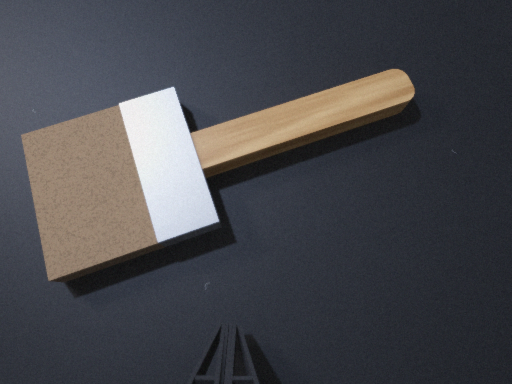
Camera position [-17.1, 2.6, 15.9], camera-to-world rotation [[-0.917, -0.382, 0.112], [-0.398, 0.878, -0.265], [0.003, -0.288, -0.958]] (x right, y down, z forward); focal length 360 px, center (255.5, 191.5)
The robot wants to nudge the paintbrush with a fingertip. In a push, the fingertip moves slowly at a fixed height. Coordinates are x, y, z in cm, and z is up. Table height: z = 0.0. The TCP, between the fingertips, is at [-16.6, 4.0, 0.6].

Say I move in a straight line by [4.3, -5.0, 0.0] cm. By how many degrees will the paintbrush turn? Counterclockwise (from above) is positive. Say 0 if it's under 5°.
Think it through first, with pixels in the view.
The push goes from [229, 329] to [190, 178].
In the view, it goes mostly up.
The center of mass is at [184, 160].
The push's line passes through the center of mass.
Pushing up, through the center of mass, slides it with almost no turn.
Answer: 0

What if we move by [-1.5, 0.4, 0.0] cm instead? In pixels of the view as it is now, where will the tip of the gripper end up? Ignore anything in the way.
[260, 356]

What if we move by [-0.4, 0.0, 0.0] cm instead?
[238, 333]

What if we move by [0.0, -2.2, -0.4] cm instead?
[251, 278]

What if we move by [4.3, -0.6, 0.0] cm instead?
[142, 270]

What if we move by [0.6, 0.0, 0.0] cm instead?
[215, 322]
